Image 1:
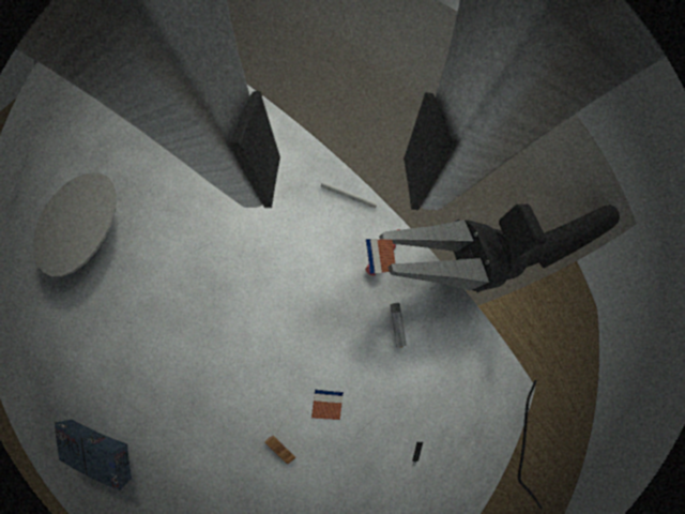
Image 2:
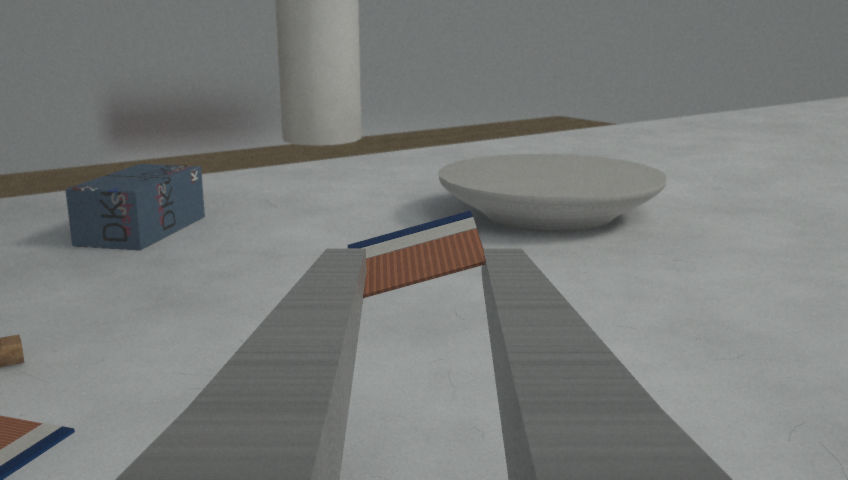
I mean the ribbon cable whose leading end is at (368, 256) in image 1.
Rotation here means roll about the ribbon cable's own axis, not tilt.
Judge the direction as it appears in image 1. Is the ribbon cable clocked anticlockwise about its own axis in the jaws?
no
